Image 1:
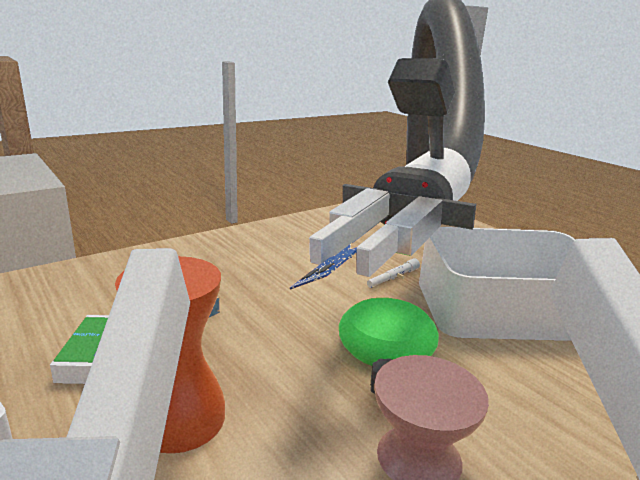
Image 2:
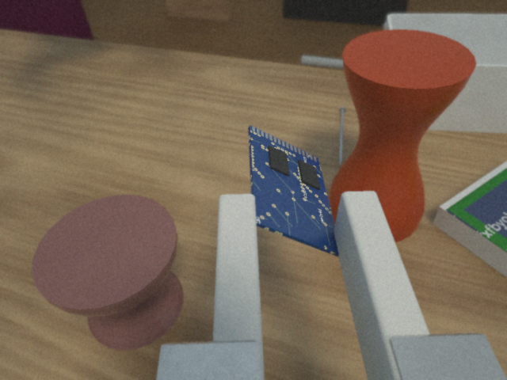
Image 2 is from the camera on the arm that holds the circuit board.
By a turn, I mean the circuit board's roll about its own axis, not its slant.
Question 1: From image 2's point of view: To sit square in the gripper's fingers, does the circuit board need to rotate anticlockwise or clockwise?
Anticlockwise
